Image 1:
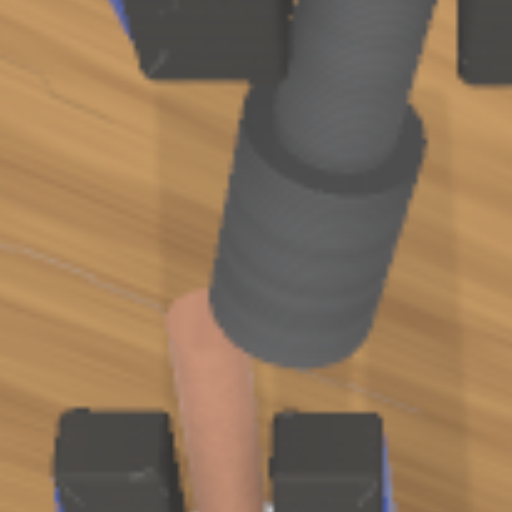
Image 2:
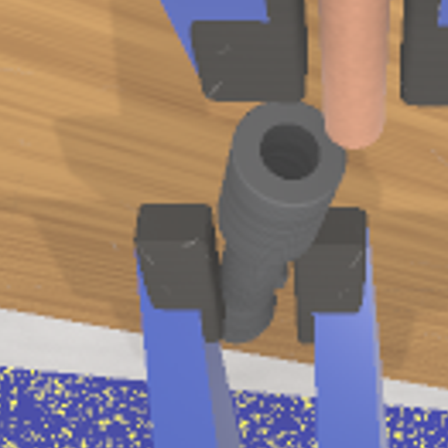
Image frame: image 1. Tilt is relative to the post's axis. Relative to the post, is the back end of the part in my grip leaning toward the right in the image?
Yes

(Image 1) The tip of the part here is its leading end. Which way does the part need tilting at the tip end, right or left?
Right

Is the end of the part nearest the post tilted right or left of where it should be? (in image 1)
left

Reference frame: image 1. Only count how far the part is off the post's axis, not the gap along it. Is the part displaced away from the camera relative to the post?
No

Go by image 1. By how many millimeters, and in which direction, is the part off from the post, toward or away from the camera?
2 mm toward the camera

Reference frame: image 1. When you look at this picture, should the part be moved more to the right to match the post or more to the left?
left
